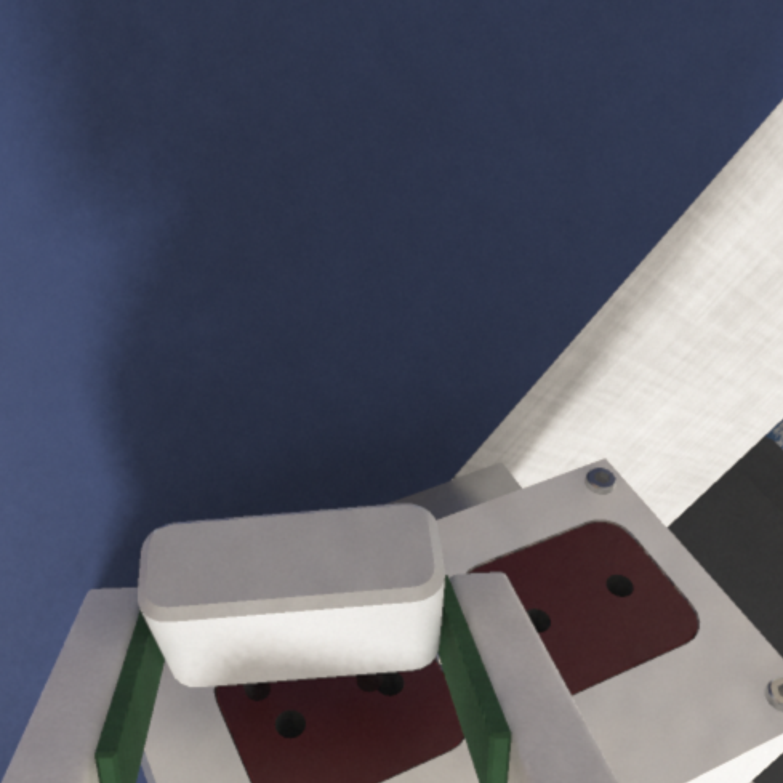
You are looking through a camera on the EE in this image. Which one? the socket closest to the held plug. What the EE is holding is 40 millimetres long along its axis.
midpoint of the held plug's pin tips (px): (313, 686)
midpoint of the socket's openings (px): (340, 703)
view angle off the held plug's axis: 26°
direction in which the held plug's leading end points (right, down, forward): [0.06, 0.56, 0.83]
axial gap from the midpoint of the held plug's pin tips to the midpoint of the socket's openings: 3.9 mm
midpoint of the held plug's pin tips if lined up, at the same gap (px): (341, 692)
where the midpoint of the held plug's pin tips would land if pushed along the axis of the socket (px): (313, 696)
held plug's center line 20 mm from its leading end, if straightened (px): (314, 624)
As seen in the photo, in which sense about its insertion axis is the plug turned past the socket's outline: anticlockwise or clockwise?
clockwise
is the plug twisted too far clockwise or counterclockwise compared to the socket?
clockwise
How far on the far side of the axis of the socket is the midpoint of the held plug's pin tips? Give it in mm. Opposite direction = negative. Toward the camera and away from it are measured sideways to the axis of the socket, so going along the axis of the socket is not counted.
1.1
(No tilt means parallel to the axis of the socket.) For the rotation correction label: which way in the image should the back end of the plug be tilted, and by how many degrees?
Right, 5°
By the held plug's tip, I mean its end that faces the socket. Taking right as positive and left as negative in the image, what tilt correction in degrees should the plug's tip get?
-5°
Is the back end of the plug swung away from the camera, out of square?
No
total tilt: 5°
